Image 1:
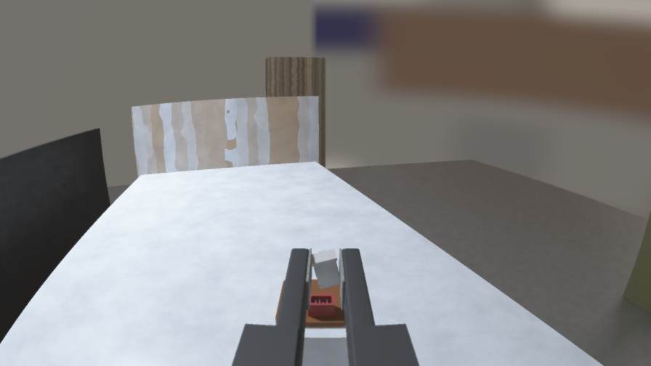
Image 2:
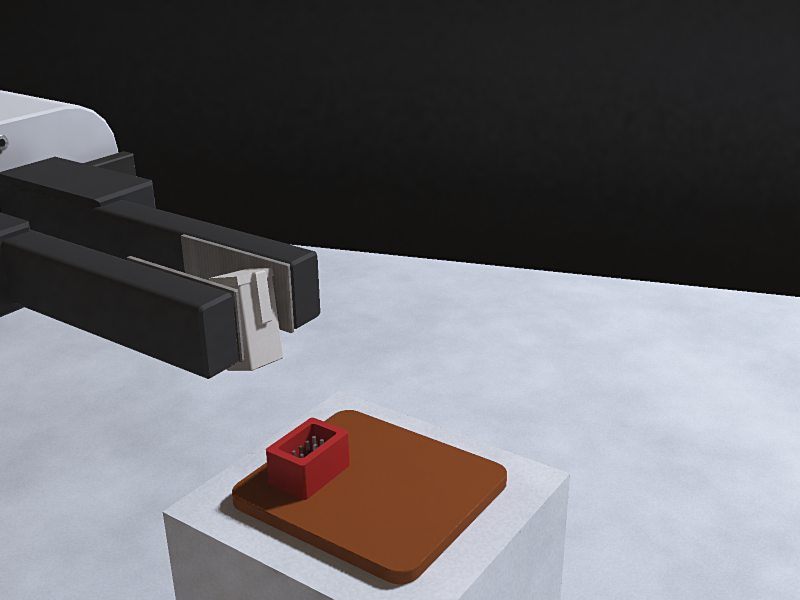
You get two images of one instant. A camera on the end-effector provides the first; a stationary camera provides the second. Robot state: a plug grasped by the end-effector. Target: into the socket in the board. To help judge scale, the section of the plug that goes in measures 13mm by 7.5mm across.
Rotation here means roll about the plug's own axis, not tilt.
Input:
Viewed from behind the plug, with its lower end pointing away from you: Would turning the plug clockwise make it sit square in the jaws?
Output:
Yes

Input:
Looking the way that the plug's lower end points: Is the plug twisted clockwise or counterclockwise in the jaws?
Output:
Counterclockwise

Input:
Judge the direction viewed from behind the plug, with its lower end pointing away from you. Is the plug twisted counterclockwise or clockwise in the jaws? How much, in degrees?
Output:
Counterclockwise, 10°

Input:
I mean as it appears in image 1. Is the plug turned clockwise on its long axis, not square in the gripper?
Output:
No
